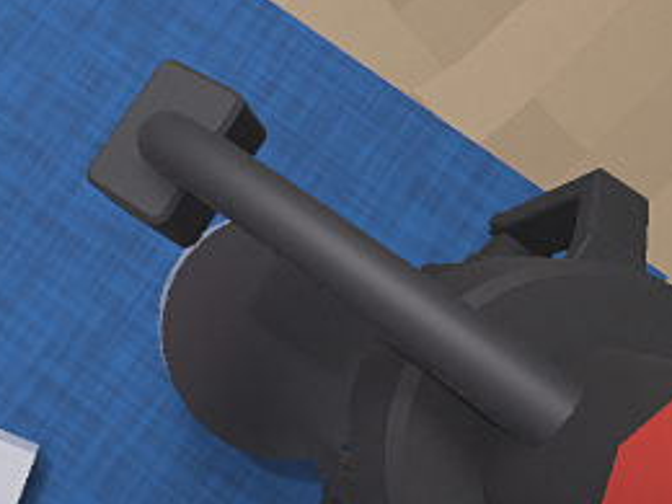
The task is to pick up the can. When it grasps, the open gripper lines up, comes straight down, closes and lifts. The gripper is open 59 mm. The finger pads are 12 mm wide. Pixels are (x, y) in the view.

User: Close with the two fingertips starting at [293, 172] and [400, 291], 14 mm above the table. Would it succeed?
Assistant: No.
